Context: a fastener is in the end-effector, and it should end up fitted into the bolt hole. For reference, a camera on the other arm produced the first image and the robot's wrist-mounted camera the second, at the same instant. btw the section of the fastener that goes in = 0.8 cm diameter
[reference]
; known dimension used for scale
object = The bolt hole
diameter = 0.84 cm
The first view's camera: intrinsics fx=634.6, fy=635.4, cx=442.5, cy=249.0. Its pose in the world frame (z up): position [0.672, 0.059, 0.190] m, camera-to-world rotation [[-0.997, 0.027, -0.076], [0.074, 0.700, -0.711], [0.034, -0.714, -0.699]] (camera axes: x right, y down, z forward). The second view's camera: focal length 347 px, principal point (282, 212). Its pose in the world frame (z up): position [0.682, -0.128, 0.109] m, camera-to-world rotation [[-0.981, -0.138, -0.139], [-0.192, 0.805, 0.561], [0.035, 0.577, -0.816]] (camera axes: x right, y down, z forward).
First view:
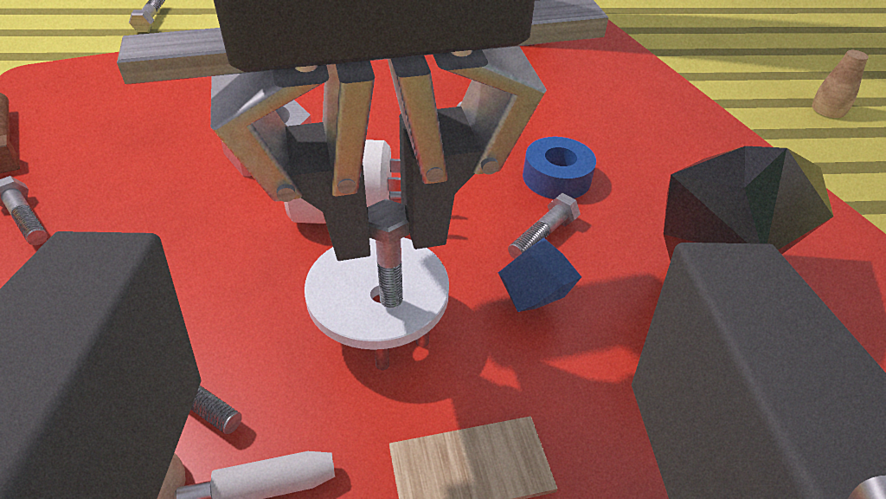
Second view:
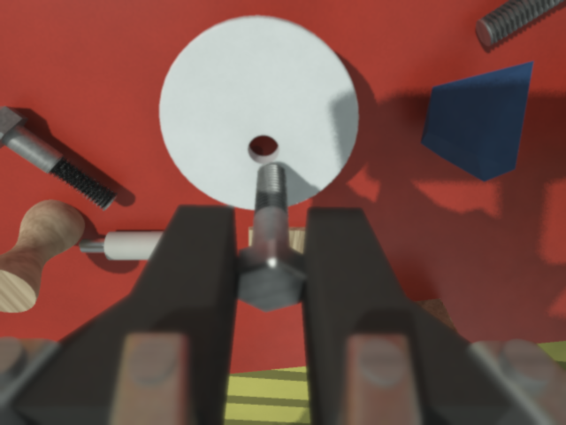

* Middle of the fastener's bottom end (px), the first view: (391, 299)
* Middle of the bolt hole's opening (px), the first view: (382, 293)
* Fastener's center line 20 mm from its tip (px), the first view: (389, 259)
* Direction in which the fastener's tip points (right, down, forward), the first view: [-0.03, 0.69, 0.72]
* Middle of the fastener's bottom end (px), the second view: (271, 174)
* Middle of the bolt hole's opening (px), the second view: (263, 149)
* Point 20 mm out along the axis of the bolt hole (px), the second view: (262, 189)
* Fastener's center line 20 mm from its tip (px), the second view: (271, 220)
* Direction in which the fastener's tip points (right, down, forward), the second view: [-0.02, -0.60, 0.80]
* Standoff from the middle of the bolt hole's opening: 2.8 mm
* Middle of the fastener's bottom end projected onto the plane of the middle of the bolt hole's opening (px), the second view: (271, 169)
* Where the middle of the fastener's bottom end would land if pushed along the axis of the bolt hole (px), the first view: (391, 305)
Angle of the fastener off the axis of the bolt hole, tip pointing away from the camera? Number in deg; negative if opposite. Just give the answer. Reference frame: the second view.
-2
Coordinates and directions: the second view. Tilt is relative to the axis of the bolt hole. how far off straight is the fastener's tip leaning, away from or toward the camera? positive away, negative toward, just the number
-2°
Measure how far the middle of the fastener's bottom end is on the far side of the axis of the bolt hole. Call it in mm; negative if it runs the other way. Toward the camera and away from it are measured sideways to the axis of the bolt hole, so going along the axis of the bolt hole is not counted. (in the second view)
5.7
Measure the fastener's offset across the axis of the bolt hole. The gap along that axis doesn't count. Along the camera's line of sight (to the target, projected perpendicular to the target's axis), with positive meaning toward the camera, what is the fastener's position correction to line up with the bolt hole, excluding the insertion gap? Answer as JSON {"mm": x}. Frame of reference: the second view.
{"mm": 5.7}
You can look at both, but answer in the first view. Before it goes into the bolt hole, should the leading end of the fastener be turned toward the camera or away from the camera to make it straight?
toward
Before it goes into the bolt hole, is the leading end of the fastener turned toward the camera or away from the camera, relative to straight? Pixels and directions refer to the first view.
away
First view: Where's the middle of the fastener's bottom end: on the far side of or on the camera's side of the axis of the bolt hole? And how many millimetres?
5.4 mm to the camera's side
